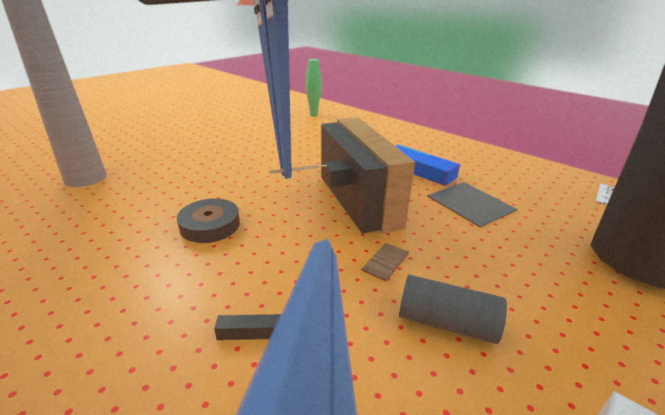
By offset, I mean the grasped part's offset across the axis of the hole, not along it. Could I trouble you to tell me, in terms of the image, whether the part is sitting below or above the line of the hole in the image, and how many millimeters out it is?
Above, 7 mm

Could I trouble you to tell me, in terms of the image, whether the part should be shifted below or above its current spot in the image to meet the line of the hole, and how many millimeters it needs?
Below, 7 mm

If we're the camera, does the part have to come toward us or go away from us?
away from us

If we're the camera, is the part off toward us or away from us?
toward us

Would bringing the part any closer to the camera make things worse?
Yes
